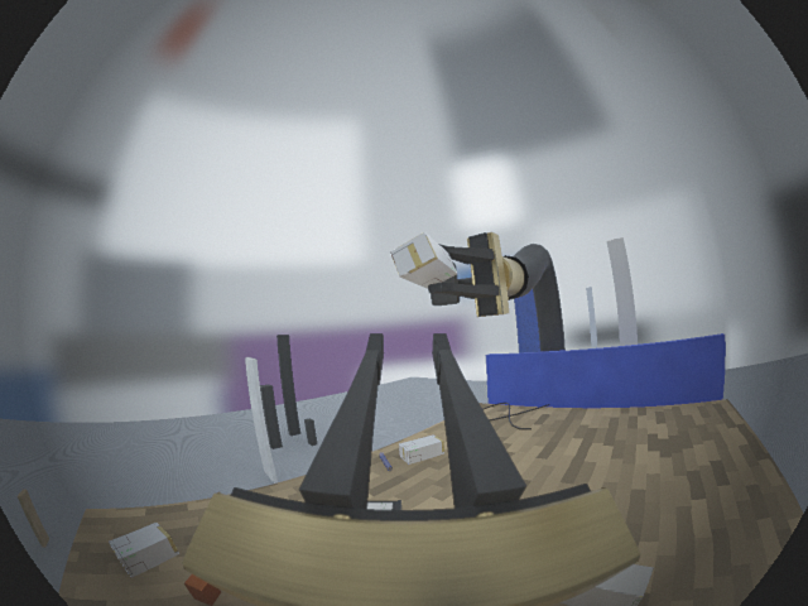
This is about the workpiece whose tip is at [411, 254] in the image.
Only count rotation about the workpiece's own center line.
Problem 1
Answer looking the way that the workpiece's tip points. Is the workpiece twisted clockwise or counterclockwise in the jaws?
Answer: Clockwise
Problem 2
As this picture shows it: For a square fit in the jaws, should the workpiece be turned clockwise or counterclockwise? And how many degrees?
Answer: 19° clockwise
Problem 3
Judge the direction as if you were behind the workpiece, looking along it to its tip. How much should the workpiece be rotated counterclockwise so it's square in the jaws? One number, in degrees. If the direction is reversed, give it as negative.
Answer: 19
